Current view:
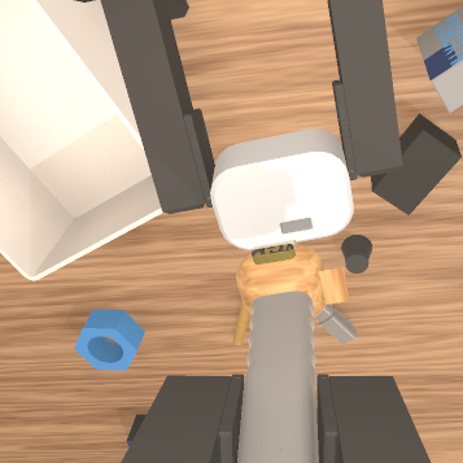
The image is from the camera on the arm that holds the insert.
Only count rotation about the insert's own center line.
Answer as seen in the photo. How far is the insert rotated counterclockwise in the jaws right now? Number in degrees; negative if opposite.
12

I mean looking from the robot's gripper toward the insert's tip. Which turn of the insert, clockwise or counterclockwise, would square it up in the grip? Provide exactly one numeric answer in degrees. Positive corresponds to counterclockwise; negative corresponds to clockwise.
-12

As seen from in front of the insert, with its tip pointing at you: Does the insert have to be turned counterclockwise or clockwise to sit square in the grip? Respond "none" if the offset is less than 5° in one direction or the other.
counterclockwise

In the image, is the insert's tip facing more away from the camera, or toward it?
away
